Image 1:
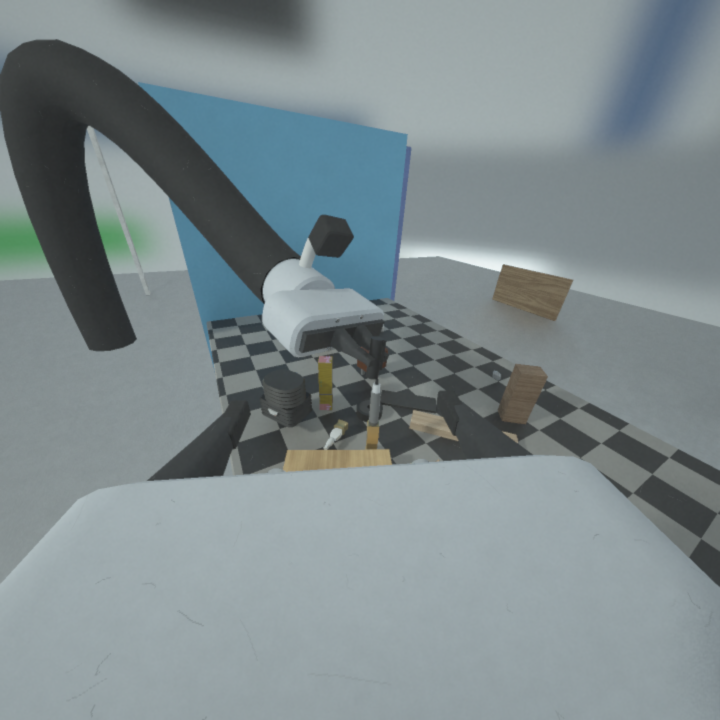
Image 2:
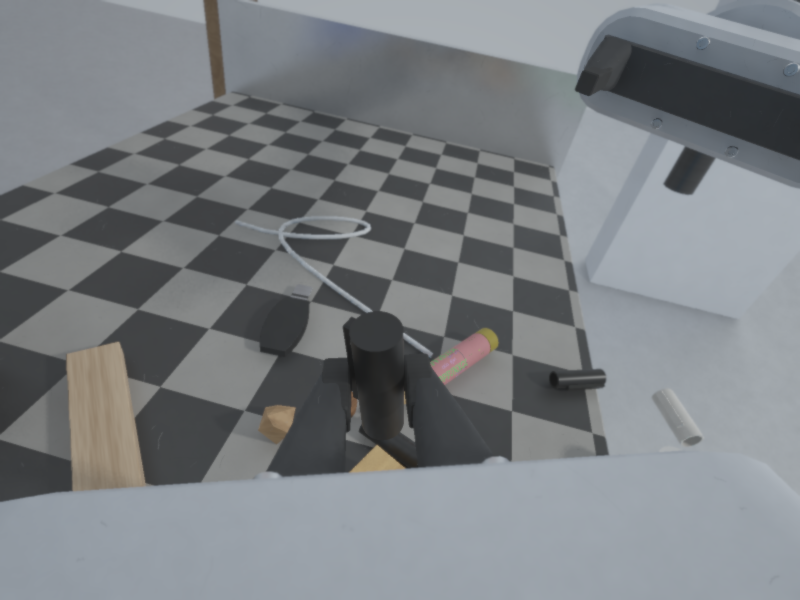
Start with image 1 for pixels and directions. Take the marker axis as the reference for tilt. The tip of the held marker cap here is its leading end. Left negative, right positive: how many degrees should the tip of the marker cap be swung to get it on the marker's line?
4°
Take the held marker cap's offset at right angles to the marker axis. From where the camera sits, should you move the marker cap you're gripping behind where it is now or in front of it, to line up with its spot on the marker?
Behind
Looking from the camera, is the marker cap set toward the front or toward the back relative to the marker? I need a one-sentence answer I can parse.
It is set toward the front.
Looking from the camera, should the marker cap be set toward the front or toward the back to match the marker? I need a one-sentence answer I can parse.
It should be set toward the back.
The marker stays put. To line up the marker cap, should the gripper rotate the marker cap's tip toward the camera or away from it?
Rotate the tip 4° away from the camera.
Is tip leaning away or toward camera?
toward
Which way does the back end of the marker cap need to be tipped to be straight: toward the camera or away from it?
The back end needs to be tipped toward the camera.
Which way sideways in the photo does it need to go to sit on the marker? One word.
right
